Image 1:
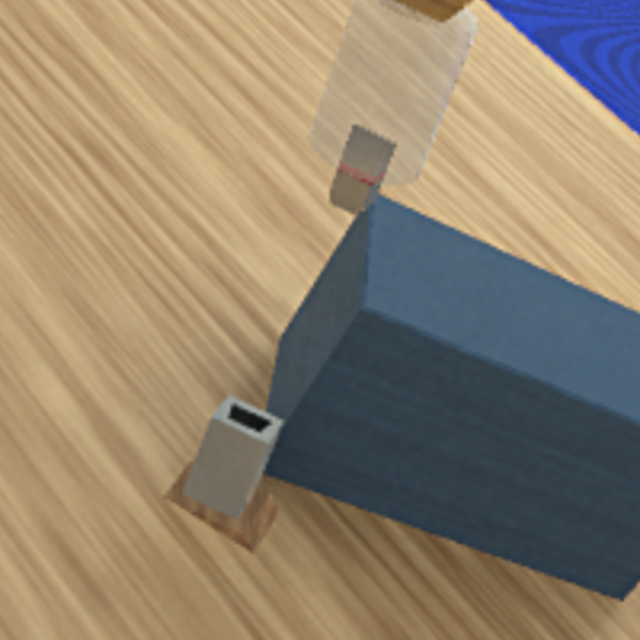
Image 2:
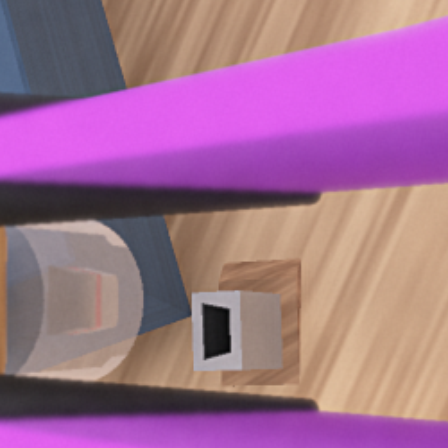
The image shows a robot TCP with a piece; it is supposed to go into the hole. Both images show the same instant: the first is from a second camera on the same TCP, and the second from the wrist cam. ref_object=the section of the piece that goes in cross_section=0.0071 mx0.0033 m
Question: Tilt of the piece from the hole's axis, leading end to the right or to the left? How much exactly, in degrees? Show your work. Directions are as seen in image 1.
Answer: Leading end at (345, 206)
30 mm back along its center line: (409, 32)
If it were straight, that would be at (415, 32)
The difference has a component of 6.1 px to the left
At about 7.18 px/mm, that's 6.1 / 7.18 = 0.8 mm
Its tail end leans asin(0.8 / 30) = 2° that way, so its leading end points to the right
Answer: right, 2 degrees
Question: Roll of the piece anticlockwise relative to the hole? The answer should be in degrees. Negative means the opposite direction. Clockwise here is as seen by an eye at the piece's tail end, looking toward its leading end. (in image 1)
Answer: -3
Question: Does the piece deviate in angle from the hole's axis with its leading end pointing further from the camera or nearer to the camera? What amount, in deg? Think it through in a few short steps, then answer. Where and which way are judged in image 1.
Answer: Leading end at (345, 206)
30 mm back along its center line: (409, 32)
If it were straight, that would be at (415, 32)
The difference has a component of 1.6 px nearer to the camera
At about 2.4 px/mm, that's 1.6 / 2.4 = 0.7 mm
Its tail end leans asin(0.7 / 30) = 1° that way, so its leading end points further from the camera
Answer: further, 1 degree
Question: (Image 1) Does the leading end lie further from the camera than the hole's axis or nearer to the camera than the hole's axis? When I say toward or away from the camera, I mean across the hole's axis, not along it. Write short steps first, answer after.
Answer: Image 1: leading end at (345, 206), hole at (248, 418)
Image 2: leading end at (107, 300), hole at (216, 331)
Let g be the gap along the axis, d the offset away from image 1's camera, and s the offset to the right in image 1
s ≈ 1.9 mm
In image 1 it looks 33.1 mm out along the axis: 0.76 g + 0.64 d = 33.1
In image 2 it looks 11.6 mm out along the axis: 0.33 g + 0.92 d + 0.22 s = 11.6
Solving: g = 47.7 mm, d = -5.0 mm
Answer: nearer
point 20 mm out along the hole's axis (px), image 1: (284, 326)
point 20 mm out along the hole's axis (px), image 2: (161, 329)
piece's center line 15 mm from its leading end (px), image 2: (53, 300)
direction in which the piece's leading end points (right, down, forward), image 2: [0.52, -0.02, 0.85]
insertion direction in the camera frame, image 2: [0.55, 0.01, 0.84]
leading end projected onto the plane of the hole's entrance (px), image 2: (248, 309)
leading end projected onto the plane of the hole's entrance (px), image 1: (251, 441)
